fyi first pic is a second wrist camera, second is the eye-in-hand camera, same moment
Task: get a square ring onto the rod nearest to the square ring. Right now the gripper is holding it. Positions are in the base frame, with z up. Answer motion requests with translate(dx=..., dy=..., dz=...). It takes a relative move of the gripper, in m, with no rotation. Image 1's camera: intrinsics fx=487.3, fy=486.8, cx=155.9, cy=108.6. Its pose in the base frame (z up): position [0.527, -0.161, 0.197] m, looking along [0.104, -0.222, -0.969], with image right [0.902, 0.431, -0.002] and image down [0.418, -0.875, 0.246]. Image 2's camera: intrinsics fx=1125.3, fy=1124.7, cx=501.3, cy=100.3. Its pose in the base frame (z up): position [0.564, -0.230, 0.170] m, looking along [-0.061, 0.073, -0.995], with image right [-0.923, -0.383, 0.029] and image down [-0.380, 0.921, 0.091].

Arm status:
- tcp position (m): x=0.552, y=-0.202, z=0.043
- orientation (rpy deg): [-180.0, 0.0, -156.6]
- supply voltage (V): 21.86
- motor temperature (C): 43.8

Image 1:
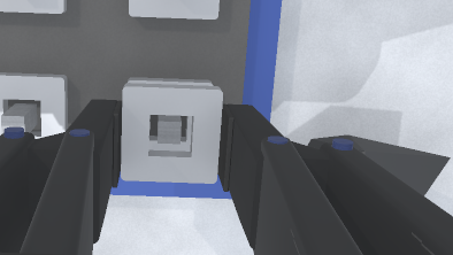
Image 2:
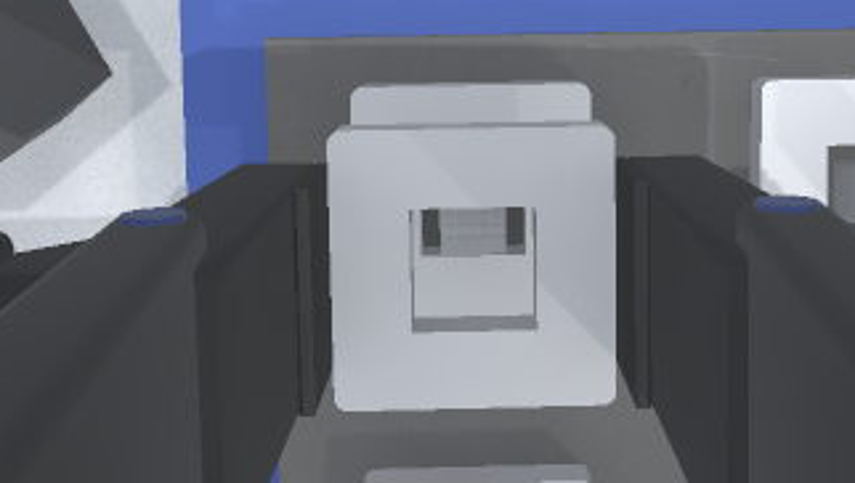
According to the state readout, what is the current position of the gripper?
x=0.552, y=-0.202, z=0.043

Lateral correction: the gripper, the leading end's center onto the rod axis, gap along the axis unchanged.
translate(dx=0.001, dy=-0.003, dz=0.000)

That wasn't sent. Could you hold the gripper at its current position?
translate(dx=0.000, dy=0.000, dz=0.000)
